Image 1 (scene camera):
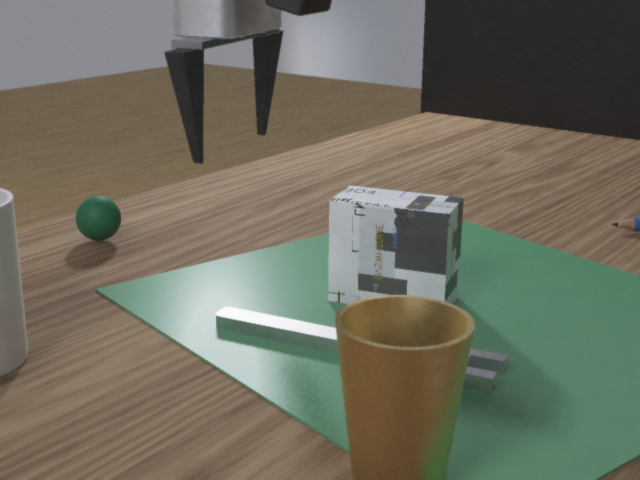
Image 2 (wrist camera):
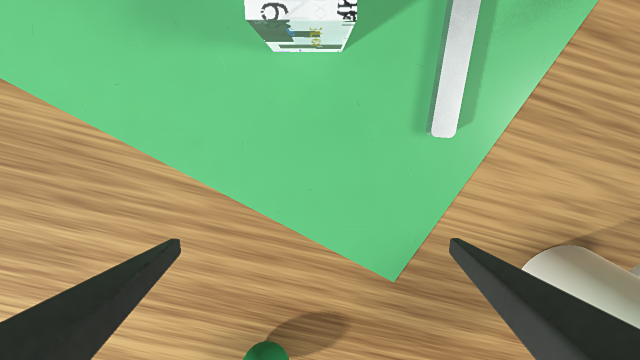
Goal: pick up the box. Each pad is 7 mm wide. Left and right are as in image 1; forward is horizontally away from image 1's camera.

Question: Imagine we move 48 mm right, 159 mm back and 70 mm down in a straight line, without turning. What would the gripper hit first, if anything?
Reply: Nothing
